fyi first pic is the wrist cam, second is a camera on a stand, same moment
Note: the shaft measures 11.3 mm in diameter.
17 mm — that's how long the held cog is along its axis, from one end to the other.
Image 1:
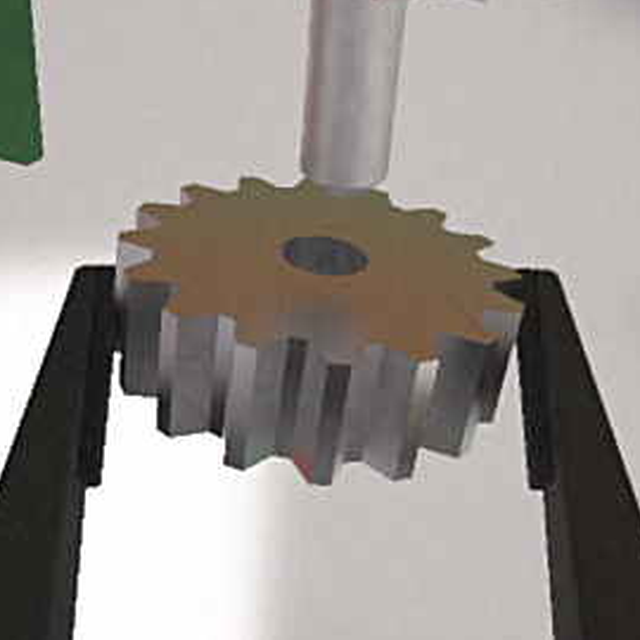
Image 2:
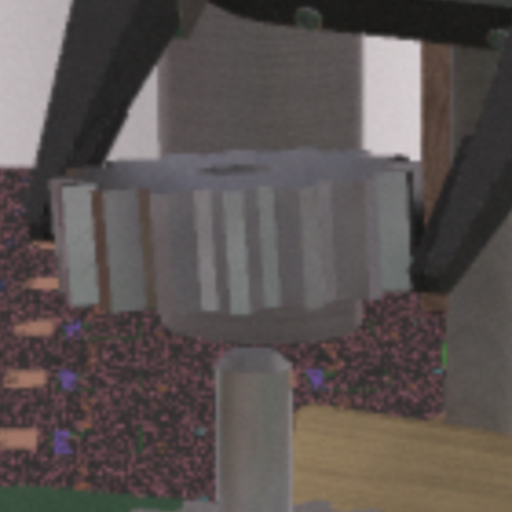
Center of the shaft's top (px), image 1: (342, 184)
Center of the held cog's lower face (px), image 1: (324, 255)
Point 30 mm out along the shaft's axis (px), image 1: (326, 377)
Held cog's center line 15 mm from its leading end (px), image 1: (309, 351)
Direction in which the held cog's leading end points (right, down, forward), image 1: [0.14, -0.86, -0.50]
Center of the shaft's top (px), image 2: (252, 351)
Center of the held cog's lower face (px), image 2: (244, 285)
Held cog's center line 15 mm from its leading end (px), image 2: (237, 183)
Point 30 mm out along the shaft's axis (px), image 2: (250, 148)
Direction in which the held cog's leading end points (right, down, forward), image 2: [0.03, 0.96, 0.26]
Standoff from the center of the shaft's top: 9.6 mm
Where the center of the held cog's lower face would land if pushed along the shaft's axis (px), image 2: (245, 349)
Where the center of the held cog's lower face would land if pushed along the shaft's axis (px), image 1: (329, 187)
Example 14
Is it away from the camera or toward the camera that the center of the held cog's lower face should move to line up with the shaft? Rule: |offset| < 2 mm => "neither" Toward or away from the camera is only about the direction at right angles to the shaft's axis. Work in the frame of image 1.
neither
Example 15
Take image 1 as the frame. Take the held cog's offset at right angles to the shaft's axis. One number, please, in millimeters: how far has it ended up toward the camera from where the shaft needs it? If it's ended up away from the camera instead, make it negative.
+1.4 mm
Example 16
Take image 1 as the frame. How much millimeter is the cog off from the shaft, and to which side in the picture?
1.6 mm to the left
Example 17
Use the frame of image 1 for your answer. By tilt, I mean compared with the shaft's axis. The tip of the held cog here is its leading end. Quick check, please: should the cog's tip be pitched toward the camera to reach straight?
Yes
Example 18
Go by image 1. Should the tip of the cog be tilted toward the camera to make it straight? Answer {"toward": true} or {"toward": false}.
{"toward": true}
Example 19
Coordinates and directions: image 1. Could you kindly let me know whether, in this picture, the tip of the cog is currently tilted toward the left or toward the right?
The tip is tilted toward the right.
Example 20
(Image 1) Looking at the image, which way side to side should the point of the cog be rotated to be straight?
Left
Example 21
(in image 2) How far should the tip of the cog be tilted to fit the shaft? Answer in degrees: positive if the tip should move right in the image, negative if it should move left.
-3°
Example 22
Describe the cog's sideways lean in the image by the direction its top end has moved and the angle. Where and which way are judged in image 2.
Left, 3°
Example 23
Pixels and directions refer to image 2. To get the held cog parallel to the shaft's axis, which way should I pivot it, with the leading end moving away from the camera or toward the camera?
Away
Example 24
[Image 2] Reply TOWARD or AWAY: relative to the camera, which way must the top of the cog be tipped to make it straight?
TOWARD
